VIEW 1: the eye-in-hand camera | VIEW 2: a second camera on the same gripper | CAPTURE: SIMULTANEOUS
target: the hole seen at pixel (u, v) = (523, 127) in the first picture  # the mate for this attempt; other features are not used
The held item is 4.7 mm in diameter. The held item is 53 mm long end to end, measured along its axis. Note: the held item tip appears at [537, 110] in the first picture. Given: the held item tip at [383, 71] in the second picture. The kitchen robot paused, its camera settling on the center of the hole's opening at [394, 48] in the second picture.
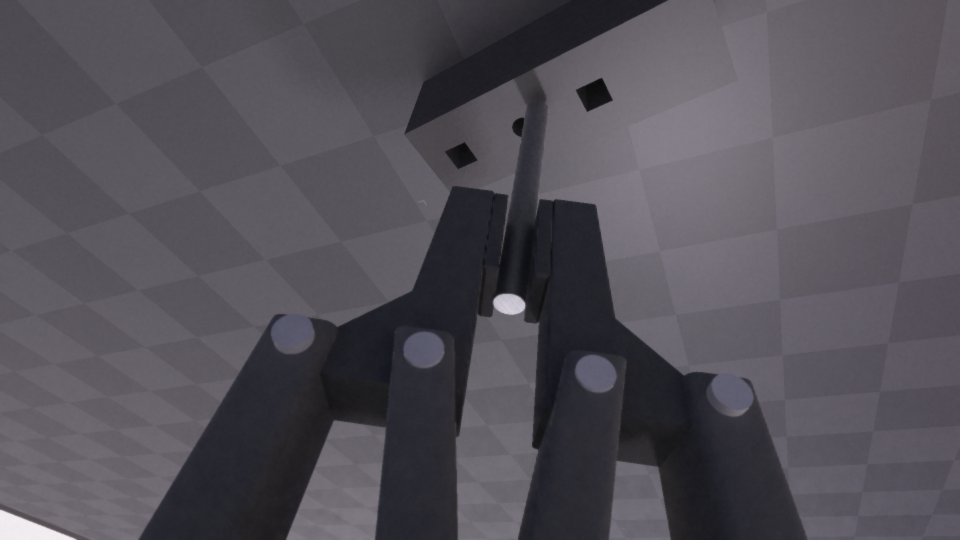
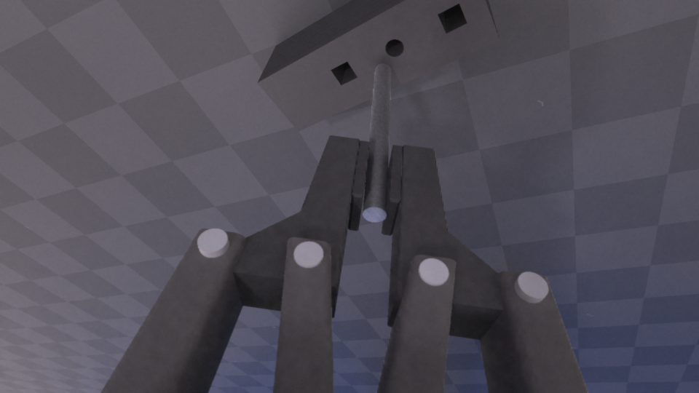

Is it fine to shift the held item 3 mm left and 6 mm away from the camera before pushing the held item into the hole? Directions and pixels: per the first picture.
Yes. It's already straight, so go ahead.
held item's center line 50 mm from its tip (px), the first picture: [511, 290]
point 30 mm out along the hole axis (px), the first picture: [513, 219]
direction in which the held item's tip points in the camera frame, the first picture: [0.15, -0.73, 0.67]
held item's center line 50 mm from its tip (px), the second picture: [375, 204]
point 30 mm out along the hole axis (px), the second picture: [389, 113]
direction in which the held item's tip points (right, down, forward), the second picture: [0.09, -0.74, 0.67]
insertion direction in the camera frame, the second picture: [0.12, -0.73, 0.67]
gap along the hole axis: 2 mm
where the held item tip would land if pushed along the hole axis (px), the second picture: [383, 66]
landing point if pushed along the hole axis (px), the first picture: [537, 104]
